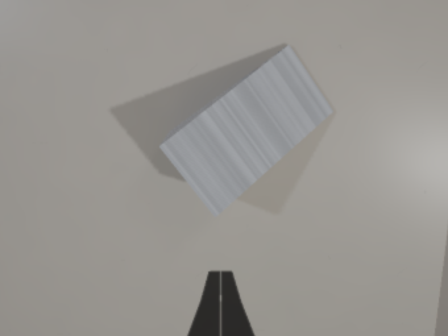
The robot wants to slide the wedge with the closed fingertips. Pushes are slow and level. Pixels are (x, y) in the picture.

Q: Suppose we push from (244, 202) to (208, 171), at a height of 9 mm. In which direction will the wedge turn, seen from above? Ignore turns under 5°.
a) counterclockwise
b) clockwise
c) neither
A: b
